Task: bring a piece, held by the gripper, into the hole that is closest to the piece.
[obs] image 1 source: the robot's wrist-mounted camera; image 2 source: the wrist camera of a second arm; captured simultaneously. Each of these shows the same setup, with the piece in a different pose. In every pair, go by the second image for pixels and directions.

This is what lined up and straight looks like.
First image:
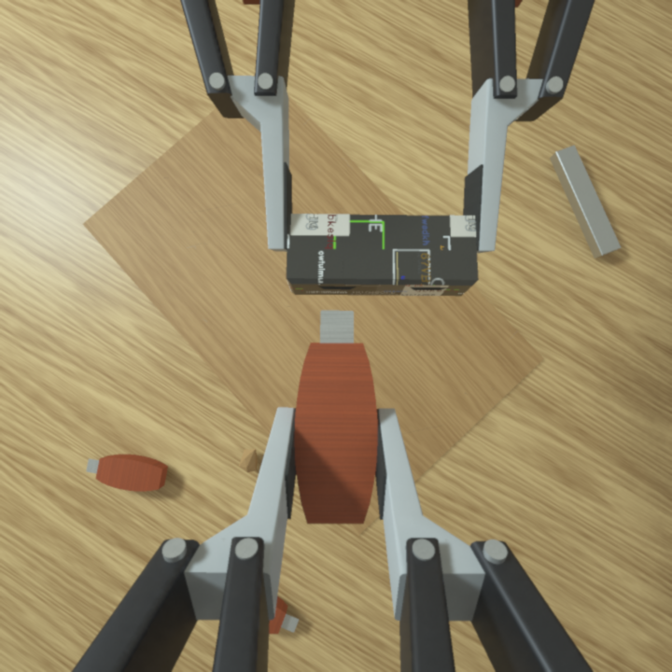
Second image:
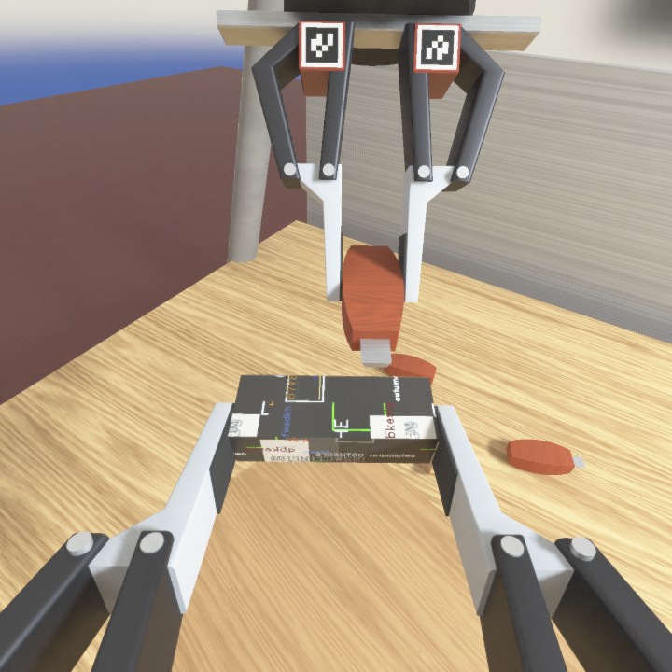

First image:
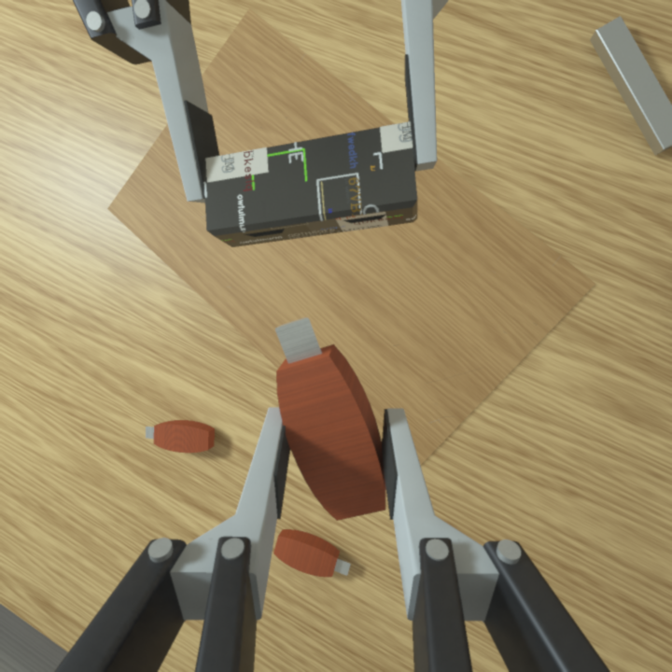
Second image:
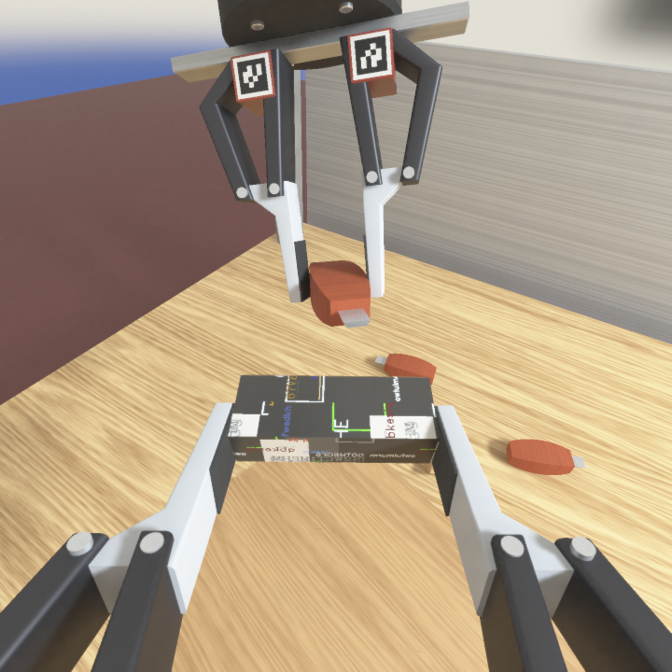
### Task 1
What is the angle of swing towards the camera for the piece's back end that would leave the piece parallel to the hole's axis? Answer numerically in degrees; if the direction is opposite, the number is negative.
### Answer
19

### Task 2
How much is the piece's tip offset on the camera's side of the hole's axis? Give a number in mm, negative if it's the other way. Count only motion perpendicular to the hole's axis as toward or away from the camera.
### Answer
1.1

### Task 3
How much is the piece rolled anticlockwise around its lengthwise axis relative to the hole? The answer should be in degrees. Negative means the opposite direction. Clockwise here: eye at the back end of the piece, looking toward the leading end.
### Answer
0

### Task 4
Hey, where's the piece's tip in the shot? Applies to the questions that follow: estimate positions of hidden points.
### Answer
(357, 324)

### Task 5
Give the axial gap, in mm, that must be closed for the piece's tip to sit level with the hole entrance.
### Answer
28.3 mm

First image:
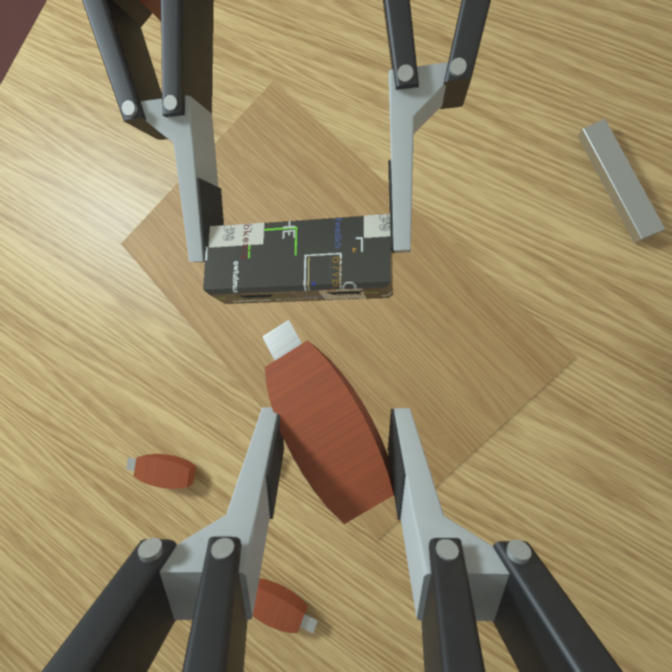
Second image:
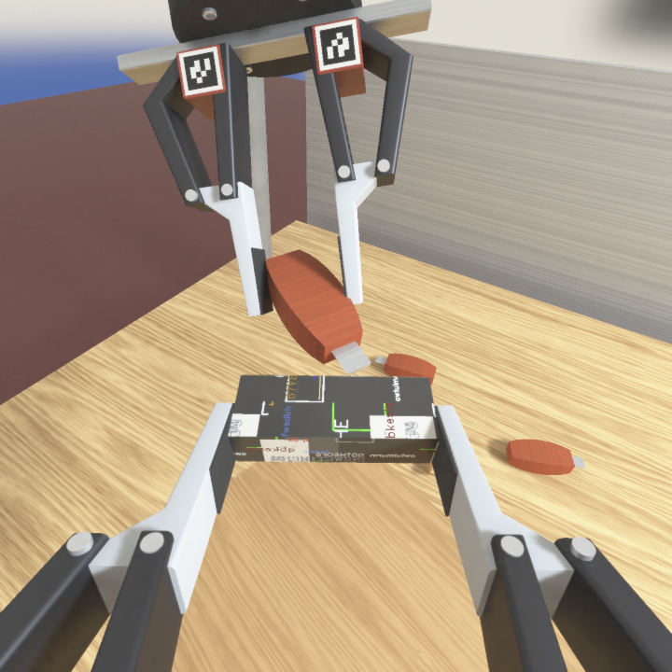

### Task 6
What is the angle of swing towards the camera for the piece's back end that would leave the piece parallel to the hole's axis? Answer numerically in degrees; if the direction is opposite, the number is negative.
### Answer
-9

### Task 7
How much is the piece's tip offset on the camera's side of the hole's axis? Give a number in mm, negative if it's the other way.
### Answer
-5.2

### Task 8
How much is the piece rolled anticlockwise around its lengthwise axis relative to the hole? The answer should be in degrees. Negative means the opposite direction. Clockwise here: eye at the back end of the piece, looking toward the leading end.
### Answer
3

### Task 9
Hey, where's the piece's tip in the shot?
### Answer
(358, 369)

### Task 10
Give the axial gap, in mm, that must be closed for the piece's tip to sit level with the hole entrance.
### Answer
10.5 mm

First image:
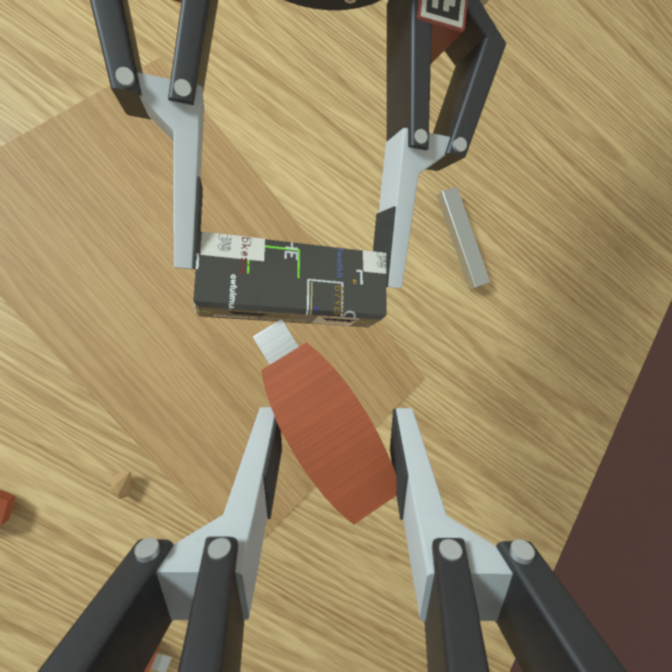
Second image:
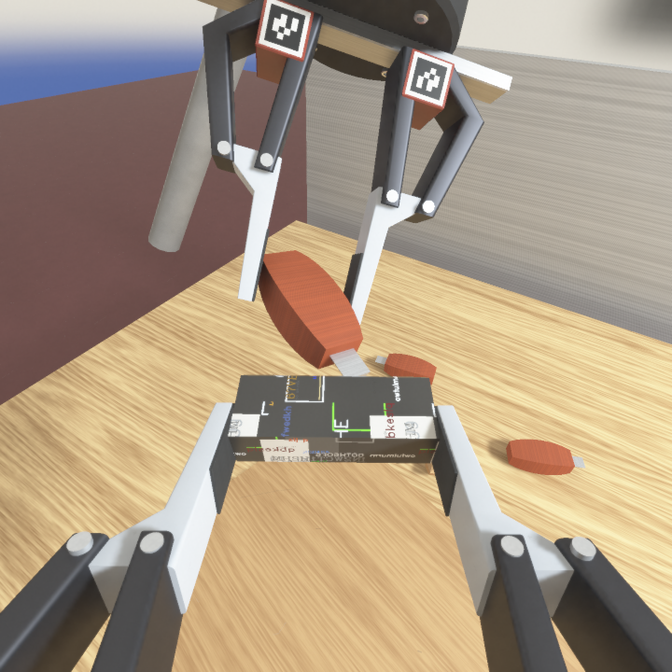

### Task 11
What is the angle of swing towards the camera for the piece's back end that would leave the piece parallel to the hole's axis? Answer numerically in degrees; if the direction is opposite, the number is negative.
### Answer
-12

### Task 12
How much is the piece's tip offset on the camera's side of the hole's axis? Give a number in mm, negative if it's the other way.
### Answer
-1.5

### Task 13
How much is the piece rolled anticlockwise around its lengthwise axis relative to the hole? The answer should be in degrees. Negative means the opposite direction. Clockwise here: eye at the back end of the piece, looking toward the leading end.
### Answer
16

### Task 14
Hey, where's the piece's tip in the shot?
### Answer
(357, 377)

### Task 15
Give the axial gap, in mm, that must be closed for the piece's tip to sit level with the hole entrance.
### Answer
4.1 mm

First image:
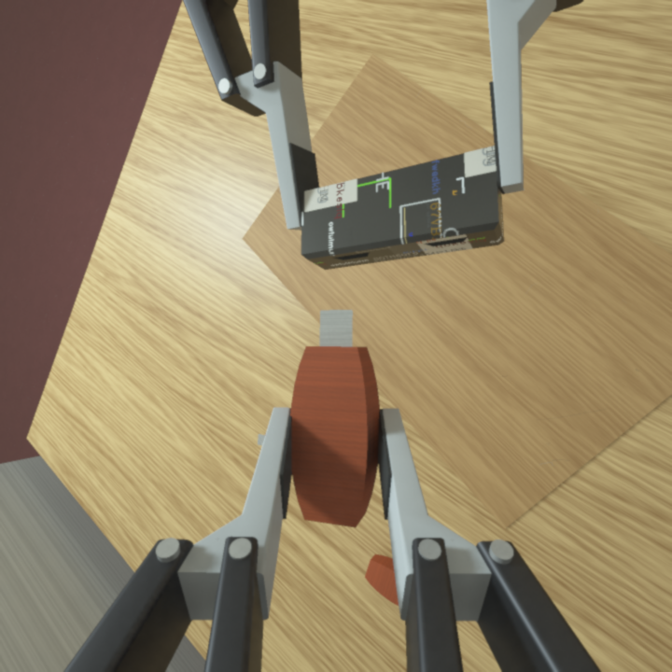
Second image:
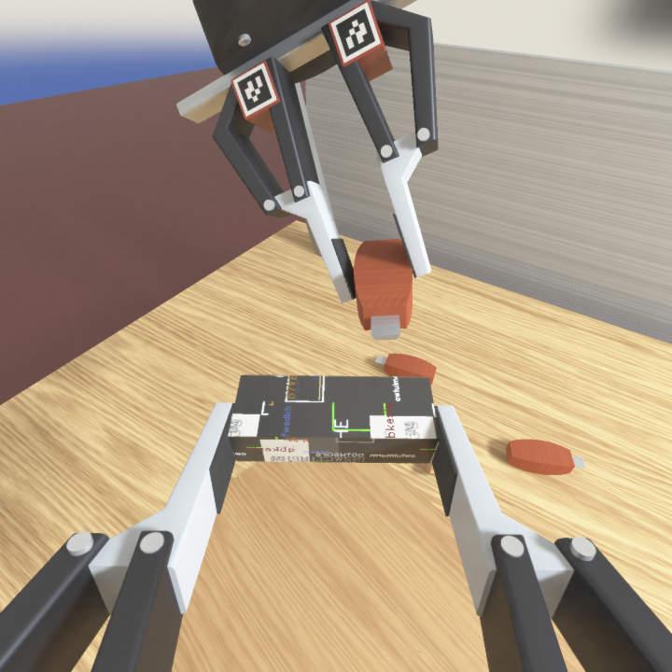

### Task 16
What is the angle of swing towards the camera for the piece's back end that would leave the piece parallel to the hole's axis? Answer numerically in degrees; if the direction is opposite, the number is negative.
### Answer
7

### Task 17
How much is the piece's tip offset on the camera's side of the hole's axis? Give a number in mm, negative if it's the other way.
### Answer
3.0

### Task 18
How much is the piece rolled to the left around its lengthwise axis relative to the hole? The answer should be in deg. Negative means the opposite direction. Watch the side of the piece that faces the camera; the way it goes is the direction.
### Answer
7

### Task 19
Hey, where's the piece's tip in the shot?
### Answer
(385, 337)

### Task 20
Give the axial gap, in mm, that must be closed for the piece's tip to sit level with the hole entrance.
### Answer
18.5 mm
